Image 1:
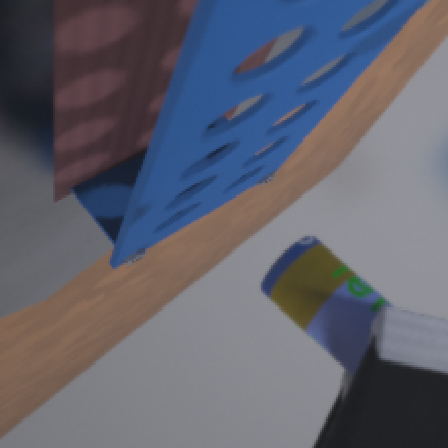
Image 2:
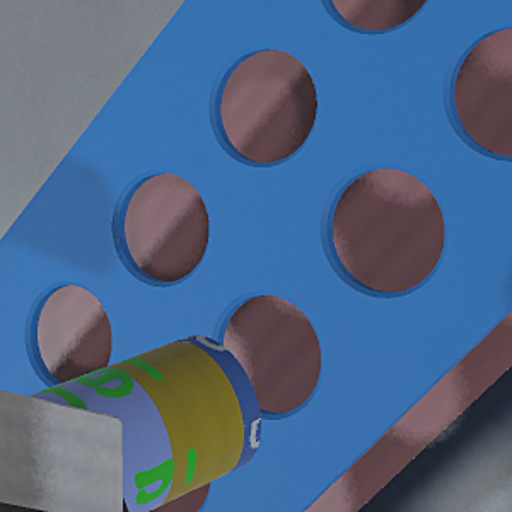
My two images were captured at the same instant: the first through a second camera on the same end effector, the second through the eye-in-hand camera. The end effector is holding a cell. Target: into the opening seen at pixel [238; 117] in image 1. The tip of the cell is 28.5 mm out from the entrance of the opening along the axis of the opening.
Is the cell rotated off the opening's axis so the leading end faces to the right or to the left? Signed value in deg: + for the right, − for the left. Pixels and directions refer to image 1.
-11
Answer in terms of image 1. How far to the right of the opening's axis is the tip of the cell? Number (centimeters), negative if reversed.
-0.91
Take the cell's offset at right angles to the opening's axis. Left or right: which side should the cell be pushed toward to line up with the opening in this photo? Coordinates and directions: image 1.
right
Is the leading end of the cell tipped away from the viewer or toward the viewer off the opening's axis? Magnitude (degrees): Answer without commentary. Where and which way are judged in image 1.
17° away
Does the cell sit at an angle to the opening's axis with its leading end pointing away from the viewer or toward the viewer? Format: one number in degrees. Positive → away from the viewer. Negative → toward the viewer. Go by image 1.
17
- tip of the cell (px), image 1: [287, 262]
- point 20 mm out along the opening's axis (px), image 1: [300, 200]
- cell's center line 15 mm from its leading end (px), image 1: [343, 313]
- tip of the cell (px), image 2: [214, 400]
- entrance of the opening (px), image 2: [265, 354]
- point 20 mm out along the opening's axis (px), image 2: [183, 371]
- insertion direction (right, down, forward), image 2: [0.60, 0.08, 0.79]
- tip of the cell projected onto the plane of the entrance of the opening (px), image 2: [330, 371]
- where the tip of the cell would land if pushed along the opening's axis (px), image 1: [198, 145]
